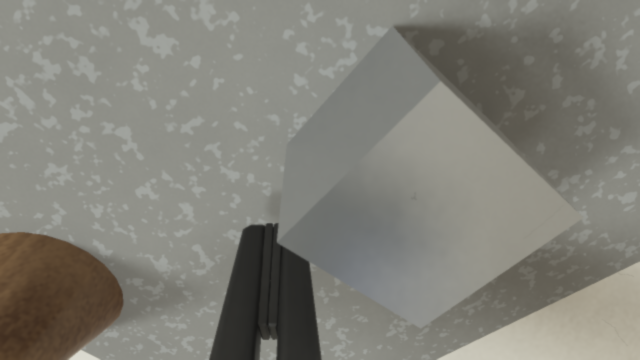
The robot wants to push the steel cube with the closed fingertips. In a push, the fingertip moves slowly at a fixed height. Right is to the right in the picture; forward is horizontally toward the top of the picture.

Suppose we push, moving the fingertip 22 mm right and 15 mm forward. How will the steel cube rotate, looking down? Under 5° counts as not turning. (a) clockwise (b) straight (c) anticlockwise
b

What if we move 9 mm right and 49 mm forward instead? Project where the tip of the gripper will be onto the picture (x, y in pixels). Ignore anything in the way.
(303, 50)

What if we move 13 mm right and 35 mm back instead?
(321, 316)
